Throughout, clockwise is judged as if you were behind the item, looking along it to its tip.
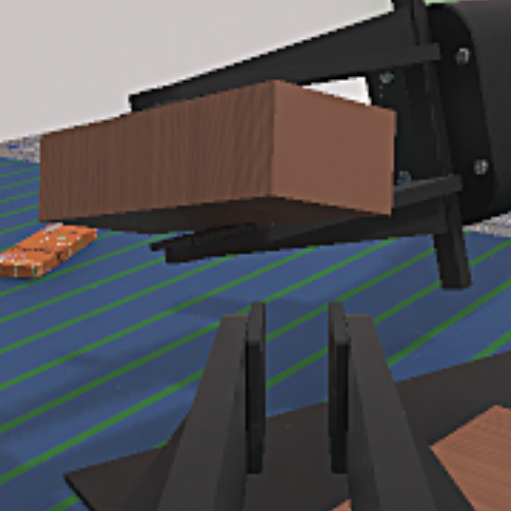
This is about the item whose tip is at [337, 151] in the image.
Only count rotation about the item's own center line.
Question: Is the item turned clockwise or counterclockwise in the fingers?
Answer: counterclockwise
